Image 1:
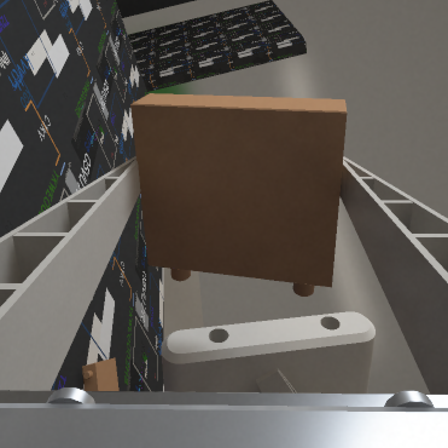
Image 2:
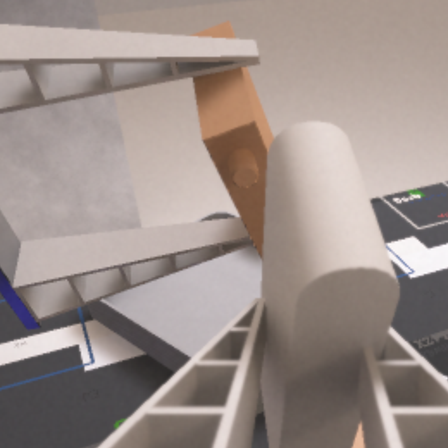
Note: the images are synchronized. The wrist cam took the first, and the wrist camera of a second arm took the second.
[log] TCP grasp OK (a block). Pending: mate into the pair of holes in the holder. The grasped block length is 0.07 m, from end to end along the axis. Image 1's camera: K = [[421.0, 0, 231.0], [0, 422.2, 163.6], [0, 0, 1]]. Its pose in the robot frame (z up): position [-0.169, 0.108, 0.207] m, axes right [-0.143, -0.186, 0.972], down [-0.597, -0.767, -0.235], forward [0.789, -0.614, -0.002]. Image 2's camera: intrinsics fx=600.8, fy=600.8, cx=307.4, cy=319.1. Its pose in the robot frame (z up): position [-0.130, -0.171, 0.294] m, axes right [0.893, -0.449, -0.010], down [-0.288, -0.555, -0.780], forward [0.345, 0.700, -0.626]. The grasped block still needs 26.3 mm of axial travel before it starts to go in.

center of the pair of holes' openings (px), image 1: (275, 329)
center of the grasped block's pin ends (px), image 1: (240, 283)
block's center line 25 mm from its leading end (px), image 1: (239, 225)
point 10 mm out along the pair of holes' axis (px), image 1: (276, 309)
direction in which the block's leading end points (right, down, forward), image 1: [0.02, 0.93, 0.38]
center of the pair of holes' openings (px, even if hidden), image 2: (299, 262)
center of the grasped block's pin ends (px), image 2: (272, 236)
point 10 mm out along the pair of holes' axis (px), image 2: (293, 236)
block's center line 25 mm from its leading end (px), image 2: (260, 186)
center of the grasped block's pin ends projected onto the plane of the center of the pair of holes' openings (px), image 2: (283, 302)
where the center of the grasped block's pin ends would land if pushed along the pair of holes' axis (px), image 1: (240, 338)
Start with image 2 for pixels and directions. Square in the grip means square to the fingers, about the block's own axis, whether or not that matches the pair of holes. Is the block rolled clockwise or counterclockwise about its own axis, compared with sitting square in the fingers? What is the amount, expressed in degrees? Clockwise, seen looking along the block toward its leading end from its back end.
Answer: 11° clockwise
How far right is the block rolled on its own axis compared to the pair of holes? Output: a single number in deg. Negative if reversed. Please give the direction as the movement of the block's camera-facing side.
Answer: -21
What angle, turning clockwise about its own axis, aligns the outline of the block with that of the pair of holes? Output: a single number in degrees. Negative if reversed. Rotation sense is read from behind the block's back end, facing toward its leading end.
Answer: -21
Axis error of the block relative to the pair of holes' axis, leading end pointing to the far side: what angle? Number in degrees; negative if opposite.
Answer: -1
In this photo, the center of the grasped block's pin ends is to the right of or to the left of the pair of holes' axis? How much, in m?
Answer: 0.0060 m left
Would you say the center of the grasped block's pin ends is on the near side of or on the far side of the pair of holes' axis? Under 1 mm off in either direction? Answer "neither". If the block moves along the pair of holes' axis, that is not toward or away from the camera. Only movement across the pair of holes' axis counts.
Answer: far side
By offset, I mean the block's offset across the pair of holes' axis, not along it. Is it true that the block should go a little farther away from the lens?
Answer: No
